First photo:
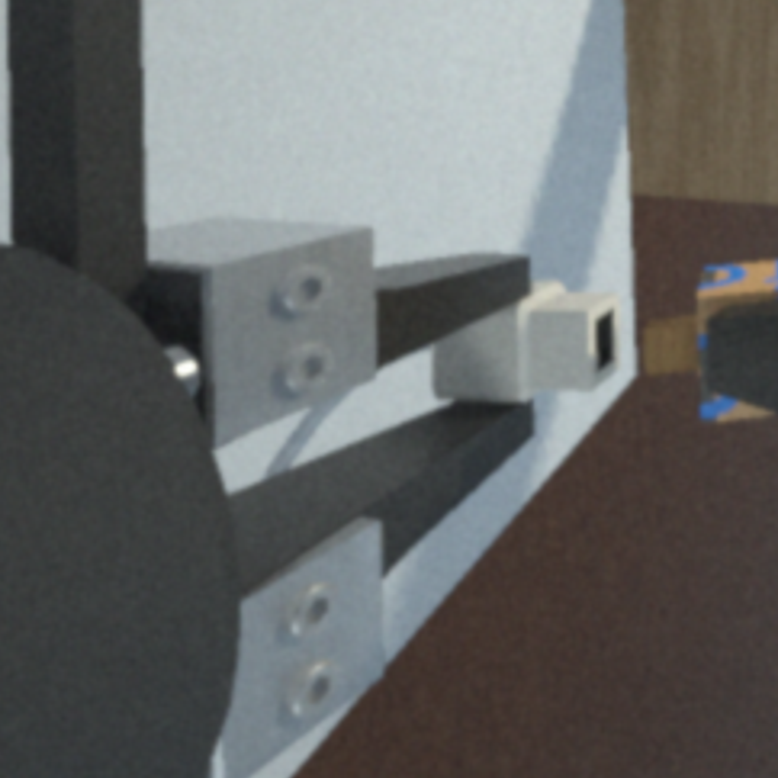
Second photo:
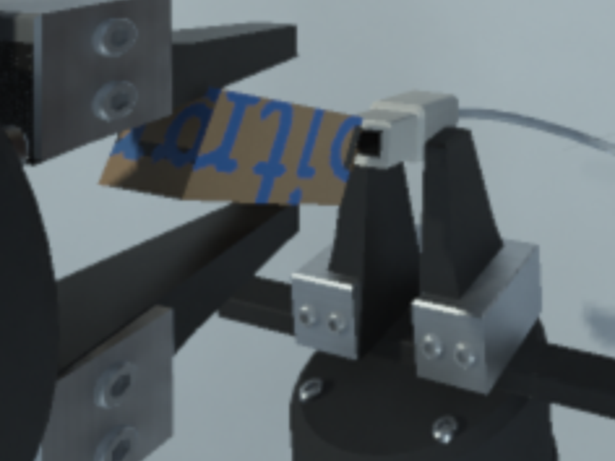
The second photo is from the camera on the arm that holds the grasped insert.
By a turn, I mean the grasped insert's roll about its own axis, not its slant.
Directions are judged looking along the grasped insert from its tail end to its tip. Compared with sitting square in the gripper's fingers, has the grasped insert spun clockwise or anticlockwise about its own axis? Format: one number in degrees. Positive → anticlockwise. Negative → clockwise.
0.2

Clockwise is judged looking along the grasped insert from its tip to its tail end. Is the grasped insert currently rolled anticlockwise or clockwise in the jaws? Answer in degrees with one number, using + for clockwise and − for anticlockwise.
0.2
